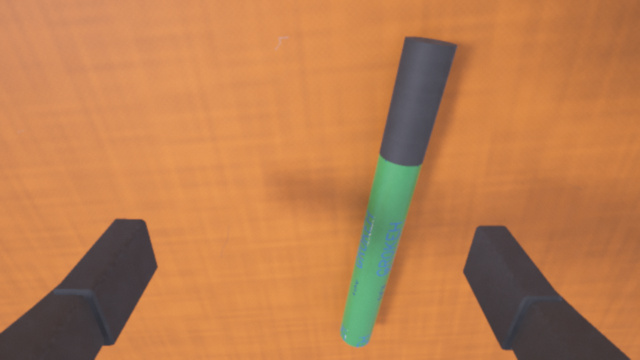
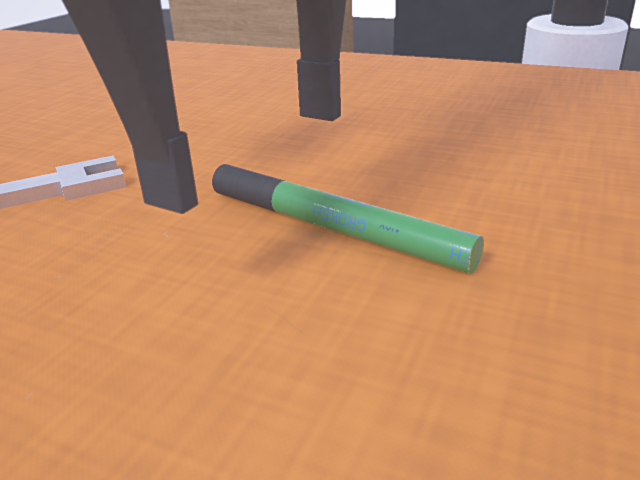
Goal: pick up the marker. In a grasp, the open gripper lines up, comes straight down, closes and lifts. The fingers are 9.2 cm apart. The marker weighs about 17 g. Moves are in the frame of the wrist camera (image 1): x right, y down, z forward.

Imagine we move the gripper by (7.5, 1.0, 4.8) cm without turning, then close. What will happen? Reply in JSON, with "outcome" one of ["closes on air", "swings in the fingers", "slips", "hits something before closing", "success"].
{"outcome": "hits something before closing"}

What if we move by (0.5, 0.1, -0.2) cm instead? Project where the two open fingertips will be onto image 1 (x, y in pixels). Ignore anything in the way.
(165, 247) and (486, 253)

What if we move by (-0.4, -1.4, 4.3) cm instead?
(192, 190) and (413, 195)
